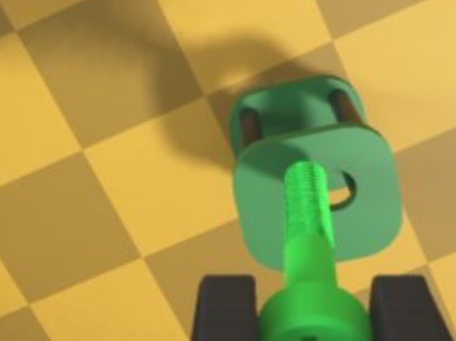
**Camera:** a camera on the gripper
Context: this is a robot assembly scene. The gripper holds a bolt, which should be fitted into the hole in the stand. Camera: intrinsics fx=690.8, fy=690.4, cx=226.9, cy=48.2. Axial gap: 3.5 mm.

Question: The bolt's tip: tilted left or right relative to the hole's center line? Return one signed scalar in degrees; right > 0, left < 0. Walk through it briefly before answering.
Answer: Tip at (305,178)
30 mm back along its center line: (310,275)
If it were straight, that would be at (331,271)
The difference has a component of 21.2 px left
At about 6.73 px/mm, that's 21.2 / 6.73 = 3.2 mm
Its rear end leans asin(3.2 / 30) = 6° that way, so its tip points right
Final answer: 6
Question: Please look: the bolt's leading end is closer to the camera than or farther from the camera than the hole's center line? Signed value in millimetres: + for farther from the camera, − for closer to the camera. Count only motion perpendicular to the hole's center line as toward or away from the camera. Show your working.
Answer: Tip at (305,178), hole at (334,190)
Gap along the axis ≈ 3.5 mm
Pushed straight in, it lands at (302,170)
Its miss has a component of 28.4 px closer to the camera
Scale that way ≈ 4.61 px/mm
Offset = 28.4 / 4.61 = 6.2 mm
Final answer: -6.2
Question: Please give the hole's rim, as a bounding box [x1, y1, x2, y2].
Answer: [311, 169, 357, 211]
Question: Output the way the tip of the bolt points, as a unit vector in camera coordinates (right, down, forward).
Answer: [0.08, -0.30, 0.95]
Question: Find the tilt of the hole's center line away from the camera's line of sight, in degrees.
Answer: 29
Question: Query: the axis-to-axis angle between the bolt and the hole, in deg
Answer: 6
